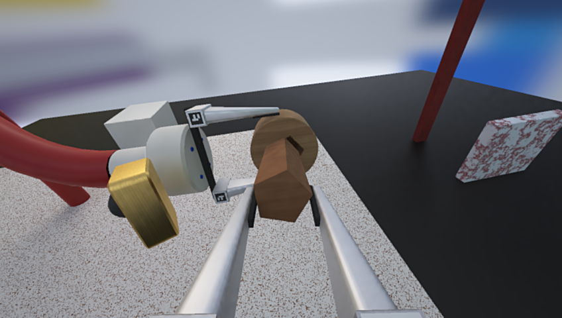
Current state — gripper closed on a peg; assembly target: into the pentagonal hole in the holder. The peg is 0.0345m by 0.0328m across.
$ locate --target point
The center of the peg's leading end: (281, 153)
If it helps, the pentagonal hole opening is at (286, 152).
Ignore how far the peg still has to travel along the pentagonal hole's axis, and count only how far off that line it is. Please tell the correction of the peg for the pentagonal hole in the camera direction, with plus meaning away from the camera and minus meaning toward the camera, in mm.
+2.6 mm
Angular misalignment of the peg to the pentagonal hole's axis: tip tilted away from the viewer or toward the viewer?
Away
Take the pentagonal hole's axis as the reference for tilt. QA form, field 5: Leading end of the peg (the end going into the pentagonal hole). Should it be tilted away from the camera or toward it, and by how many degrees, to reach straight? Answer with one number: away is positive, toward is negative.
-8°
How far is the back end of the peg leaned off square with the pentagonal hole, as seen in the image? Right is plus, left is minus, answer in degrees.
-2°
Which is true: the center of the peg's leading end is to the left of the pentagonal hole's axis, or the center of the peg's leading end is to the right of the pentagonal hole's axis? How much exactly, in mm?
Left, 5.9 mm
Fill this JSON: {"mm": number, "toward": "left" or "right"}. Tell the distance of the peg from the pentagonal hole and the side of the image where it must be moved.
{"mm": 5.9, "toward": "right"}
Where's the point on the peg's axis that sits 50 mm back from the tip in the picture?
(281, 169)
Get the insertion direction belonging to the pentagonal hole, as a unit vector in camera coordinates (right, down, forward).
[-0.06, -0.42, 0.91]
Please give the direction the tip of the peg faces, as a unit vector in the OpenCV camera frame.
[-0.01, -0.29, 0.96]
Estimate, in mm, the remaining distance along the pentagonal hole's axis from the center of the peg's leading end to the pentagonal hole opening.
Can't tell exactly from this far: probably 1 to 23 mm. A closer look would help.
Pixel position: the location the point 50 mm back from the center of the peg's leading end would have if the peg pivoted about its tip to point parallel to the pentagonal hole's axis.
(284, 177)
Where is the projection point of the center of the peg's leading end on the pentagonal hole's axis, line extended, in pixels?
(287, 154)
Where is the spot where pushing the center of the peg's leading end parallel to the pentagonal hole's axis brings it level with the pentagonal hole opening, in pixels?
(281, 151)
